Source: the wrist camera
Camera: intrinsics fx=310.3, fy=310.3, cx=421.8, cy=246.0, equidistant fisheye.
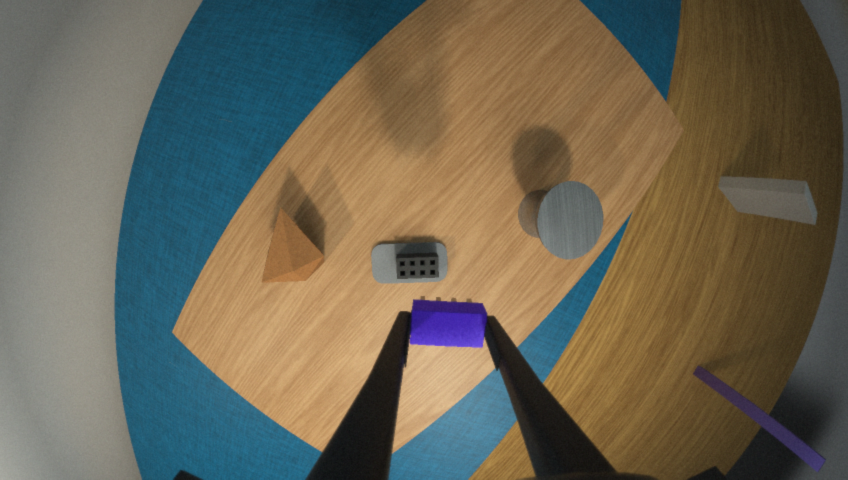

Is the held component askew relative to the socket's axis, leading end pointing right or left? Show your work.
Leading end at (445, 306)
20 mm back along its center line: (447, 322)
If it were straight, that would be at (450, 322)
The difference has a component of 3.0 px left
At about 2.14 px/mm, that's 3.0 / 2.14 = 1.4 mm
Its rear end leans asin(1.4 / 20) = 4° that way, so its leading end points right
So: Right
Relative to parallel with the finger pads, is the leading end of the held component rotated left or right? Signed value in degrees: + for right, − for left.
0
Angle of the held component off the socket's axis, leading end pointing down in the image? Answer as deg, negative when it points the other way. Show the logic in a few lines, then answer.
Leading end at (445, 306)
20 mm back along its center line: (447, 322)
If it were straight, that would be at (450, 322)
The difference has a component of 0.0 px up in the image
At about 1.95 px/mm, that's 0.0 / 1.95 = 0.0 mm
Its rear end leans asin(0.0 / 20) = 0° that way
So: 0
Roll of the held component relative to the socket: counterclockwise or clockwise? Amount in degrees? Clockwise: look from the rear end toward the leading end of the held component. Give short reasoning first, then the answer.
Across its leading end, its midline runs from (420, 305) to (470, 307)
Matched to the socket, that would run from (420, 307) to (470, 305)
So it's rolled about 5° clockwise
So: Clockwise, 5°
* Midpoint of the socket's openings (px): (417, 267)
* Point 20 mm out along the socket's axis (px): (418, 274)
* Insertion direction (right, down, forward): [-0.05, -0.18, 0.98]
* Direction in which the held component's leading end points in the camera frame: [0.02, -0.18, 0.98]
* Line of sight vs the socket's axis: 14°
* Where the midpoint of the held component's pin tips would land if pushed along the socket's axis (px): (432, 266)
